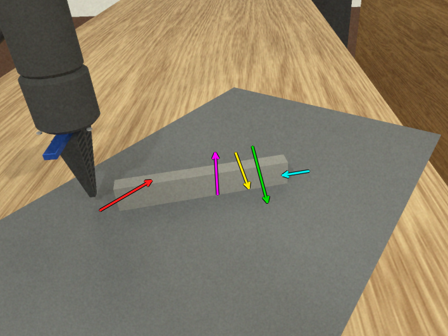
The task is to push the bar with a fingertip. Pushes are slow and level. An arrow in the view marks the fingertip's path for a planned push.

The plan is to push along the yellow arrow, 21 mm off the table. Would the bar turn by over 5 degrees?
Yes

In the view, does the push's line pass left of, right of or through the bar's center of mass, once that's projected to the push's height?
Right of it

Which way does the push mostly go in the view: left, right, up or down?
down

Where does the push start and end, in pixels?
From (235, 153) to (248, 187)
